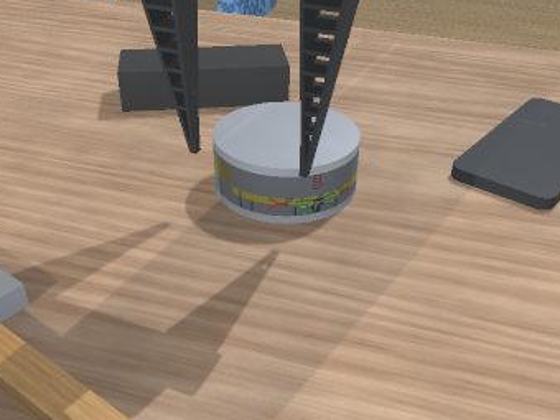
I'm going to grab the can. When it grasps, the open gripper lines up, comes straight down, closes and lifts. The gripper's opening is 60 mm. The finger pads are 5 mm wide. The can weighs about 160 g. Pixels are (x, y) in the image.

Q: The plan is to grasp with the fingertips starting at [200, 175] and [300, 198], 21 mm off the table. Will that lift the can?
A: No
